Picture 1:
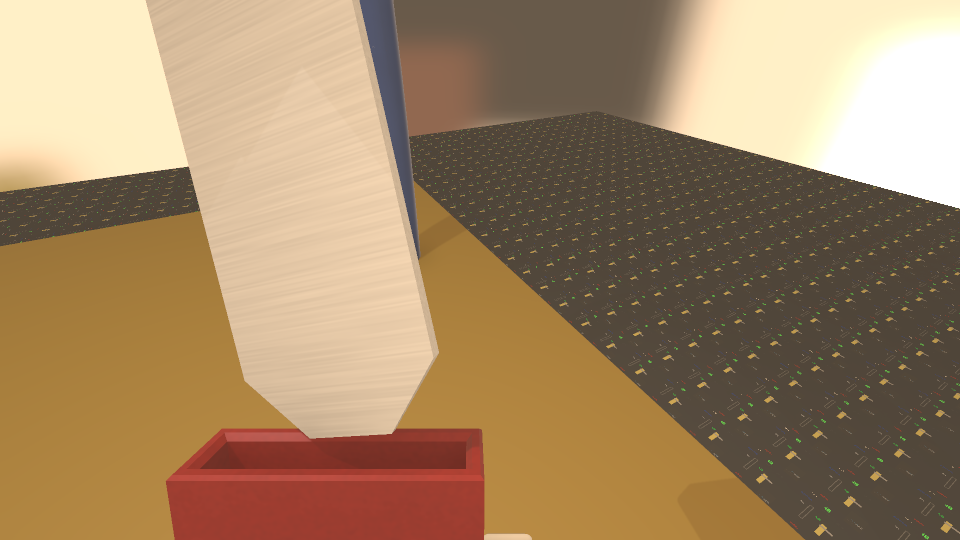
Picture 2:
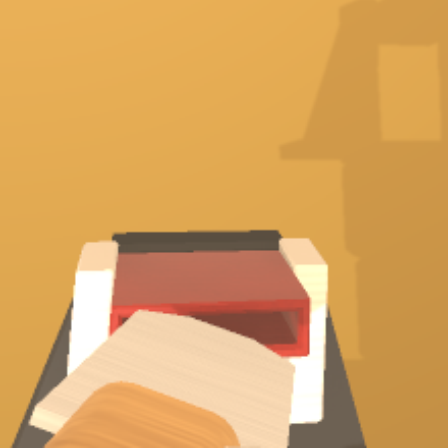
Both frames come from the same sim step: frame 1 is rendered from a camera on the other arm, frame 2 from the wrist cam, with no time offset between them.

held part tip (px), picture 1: (351, 434)
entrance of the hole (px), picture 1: (339, 449)
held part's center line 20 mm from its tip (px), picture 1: (309, 264)
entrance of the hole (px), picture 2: (212, 332)
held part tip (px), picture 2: (220, 330)
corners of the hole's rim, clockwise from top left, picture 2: (122, 319), (299, 312), (298, 345), (119, 353)
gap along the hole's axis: 1.5 mm
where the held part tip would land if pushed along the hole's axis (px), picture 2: (219, 327)
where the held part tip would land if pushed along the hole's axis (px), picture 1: (351, 446)

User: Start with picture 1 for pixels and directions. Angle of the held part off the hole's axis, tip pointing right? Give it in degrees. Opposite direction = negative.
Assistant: 9

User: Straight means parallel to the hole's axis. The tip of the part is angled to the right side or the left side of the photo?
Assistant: It is angled to the right side.

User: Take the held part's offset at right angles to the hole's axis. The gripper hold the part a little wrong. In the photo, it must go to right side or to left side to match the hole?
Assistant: Left side

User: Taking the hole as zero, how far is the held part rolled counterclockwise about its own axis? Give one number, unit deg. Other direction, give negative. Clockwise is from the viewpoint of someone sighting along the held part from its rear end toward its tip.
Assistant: -16

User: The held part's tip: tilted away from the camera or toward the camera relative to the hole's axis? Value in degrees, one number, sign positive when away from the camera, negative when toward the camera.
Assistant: -10

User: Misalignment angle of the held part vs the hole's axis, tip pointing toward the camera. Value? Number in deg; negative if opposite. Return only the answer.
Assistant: 10
